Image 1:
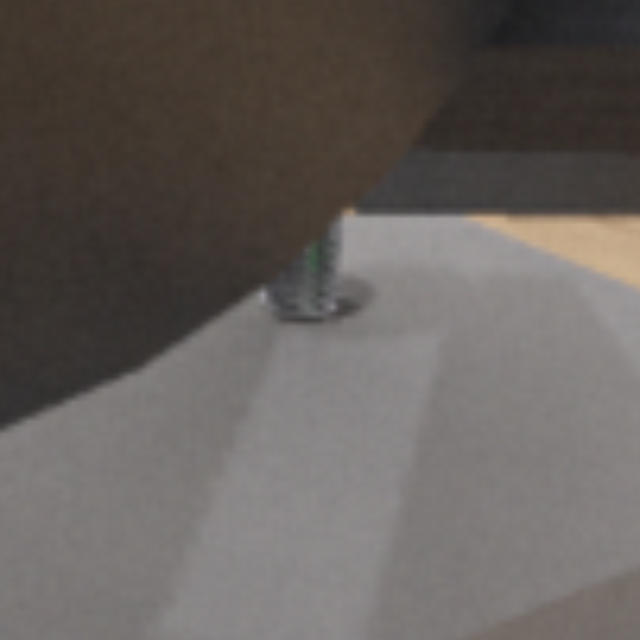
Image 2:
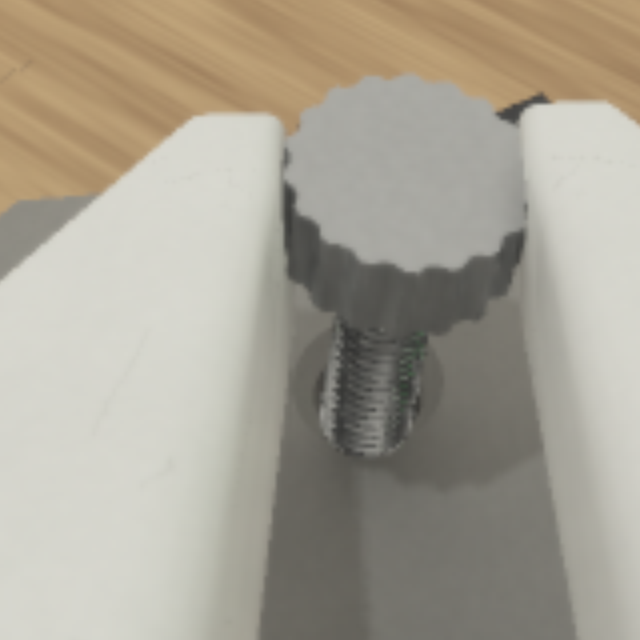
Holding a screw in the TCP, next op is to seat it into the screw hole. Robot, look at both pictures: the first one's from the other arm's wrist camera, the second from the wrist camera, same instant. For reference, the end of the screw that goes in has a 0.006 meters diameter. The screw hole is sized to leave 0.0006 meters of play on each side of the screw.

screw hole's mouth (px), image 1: [311, 297]
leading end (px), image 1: [297, 303]
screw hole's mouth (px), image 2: [367, 381]
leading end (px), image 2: [365, 420]
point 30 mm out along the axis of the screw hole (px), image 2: [351, 67]
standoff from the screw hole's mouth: 0.10 cm
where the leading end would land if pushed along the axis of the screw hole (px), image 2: [365, 428]
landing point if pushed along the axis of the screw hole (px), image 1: [298, 315]
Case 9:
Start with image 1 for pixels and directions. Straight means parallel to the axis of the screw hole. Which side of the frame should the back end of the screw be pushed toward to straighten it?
Left
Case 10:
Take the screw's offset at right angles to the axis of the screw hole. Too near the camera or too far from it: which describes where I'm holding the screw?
Too near the camera.
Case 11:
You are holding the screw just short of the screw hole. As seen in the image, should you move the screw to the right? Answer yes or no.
Yes
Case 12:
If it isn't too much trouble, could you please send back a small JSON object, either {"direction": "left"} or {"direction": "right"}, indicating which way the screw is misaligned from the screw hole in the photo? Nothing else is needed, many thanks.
{"direction": "left"}
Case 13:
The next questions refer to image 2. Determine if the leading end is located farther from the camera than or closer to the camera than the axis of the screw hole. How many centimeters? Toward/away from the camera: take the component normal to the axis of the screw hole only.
closer, 0.34 cm
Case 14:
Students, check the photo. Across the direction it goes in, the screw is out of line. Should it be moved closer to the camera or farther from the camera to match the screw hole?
Farther
